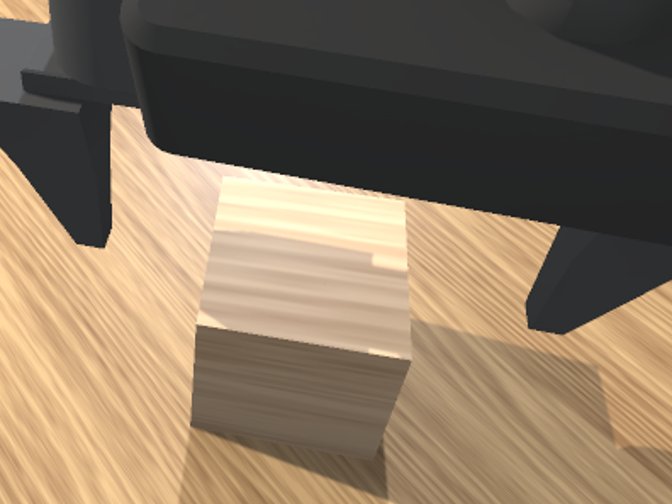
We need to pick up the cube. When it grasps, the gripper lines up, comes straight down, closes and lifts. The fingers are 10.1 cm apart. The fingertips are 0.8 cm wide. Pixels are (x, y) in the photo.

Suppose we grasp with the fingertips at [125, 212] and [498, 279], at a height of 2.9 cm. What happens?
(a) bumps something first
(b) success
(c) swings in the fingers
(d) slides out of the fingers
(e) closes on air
b
